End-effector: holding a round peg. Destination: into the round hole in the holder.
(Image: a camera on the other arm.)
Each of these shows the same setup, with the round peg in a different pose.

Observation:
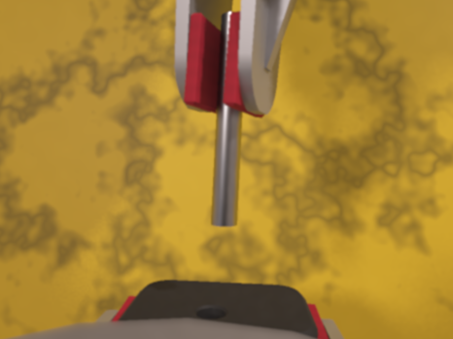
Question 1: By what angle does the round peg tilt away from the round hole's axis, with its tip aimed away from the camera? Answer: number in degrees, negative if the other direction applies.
0
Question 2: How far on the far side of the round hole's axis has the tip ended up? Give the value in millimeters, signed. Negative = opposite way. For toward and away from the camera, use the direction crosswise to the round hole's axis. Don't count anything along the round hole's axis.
2.9
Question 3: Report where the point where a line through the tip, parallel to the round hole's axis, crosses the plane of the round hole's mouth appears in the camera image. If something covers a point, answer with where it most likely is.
(218, 305)
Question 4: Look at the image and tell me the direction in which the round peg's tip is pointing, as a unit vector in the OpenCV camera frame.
[-0.04, 1.00, -0.05]

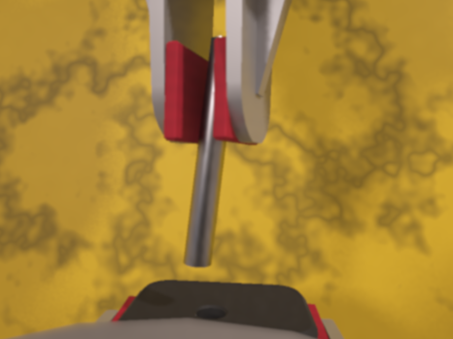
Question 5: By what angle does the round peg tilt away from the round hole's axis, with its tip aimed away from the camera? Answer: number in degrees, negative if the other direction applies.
2
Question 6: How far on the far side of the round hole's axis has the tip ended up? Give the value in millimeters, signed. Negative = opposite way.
-0.8
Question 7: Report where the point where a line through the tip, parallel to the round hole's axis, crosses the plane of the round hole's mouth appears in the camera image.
(194, 313)
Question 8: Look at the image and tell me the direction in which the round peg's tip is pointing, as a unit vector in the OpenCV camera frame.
[-0.12, 0.99, -0.04]

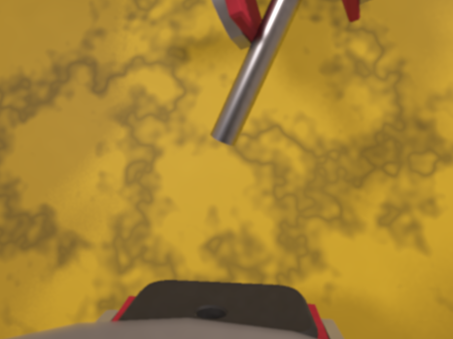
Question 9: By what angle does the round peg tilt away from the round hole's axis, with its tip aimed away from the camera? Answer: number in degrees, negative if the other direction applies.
14
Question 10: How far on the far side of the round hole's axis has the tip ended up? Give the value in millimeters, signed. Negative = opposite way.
0.0
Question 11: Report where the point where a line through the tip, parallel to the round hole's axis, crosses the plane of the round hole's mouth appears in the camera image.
(211, 311)
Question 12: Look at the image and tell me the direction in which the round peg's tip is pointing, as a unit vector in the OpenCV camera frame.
[-0.42, 0.90, 0.13]

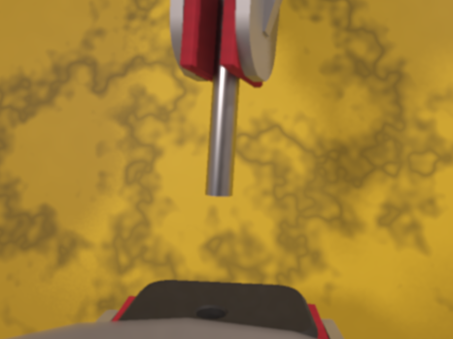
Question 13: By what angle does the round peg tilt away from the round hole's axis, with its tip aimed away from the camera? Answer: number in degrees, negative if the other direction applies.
0
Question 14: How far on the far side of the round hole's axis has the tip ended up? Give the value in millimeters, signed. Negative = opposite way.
0.0
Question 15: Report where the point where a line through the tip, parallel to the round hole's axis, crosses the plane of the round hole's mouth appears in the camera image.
(211, 311)
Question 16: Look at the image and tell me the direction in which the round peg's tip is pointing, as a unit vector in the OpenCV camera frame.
[-0.06, 1.00, -0.06]

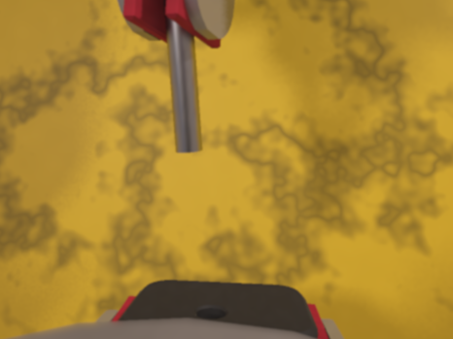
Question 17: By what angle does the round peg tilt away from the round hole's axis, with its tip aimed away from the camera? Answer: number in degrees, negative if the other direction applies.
8
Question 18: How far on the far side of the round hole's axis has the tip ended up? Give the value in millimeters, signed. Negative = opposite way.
2.8
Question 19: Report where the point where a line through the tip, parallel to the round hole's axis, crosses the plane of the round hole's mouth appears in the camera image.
(178, 305)
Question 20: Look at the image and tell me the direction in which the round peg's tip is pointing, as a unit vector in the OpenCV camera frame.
[0.06, 0.99, 0.10]

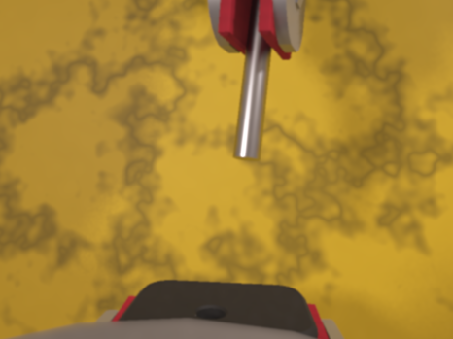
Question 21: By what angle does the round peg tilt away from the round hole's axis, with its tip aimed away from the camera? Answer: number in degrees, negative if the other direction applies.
-9
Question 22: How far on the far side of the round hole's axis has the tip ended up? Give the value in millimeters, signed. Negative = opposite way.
-1.1
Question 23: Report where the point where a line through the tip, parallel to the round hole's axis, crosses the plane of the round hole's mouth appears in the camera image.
(237, 315)
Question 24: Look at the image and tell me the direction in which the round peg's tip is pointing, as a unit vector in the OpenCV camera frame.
[-0.10, 0.97, -0.22]

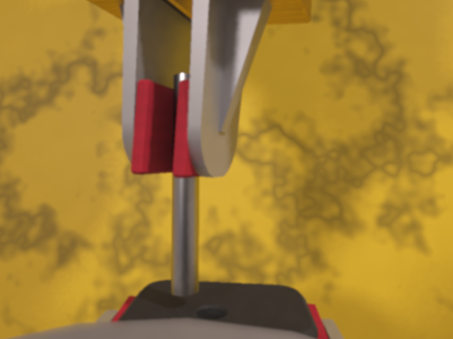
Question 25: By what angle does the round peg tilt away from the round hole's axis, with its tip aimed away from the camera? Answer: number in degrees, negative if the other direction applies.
-1
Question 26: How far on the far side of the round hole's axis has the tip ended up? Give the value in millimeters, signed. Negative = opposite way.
2.2
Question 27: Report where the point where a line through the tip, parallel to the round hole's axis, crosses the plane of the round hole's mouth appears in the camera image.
(183, 306)
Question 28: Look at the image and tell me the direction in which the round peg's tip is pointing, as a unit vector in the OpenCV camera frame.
[0.01, 1.00, -0.08]

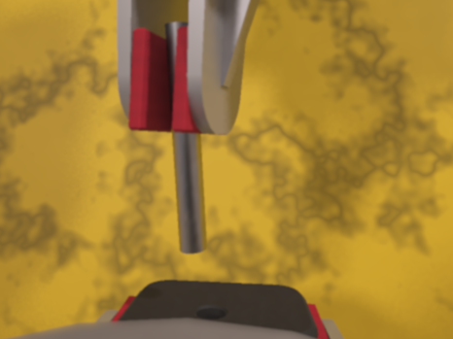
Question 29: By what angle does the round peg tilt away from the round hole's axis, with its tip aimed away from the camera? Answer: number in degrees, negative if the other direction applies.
9
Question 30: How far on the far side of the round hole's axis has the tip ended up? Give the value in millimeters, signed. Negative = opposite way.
1.5
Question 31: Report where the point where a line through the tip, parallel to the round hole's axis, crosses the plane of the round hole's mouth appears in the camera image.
(189, 308)
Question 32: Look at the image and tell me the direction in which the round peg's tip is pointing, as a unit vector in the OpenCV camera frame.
[0.04, 0.99, 0.11]
